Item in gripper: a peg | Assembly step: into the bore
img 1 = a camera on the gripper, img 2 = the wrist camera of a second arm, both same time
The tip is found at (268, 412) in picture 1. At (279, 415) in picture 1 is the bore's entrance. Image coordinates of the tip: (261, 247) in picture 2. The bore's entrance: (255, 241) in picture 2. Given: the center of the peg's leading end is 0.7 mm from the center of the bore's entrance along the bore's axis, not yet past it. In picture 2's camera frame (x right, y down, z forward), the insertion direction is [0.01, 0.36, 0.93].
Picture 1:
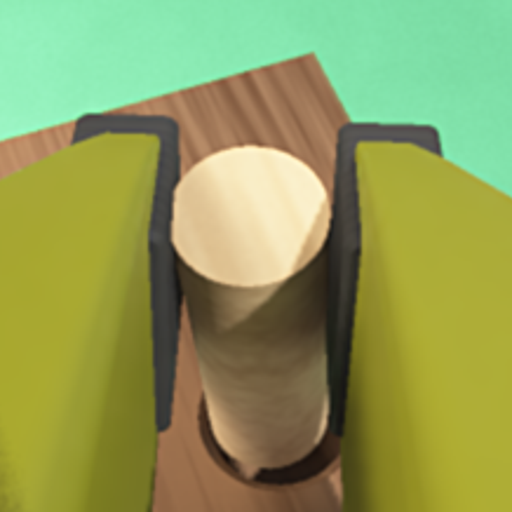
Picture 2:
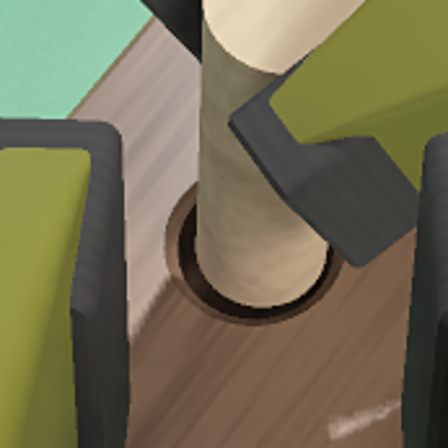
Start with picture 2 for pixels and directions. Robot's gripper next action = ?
Swing the peg's upper end 5.6 degrees left, pivoting on its tip. Shift the peg 1.0 mm away from the camera. Then push it straight in.
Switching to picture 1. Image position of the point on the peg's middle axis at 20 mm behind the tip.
(260, 329)
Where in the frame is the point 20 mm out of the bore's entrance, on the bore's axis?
(282, 317)
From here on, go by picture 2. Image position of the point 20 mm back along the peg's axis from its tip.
(272, 140)
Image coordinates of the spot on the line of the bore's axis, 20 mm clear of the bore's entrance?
(242, 136)
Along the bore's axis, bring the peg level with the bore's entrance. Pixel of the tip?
(261, 250)
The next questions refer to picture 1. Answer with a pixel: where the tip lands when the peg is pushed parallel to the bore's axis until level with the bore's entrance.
(268, 415)
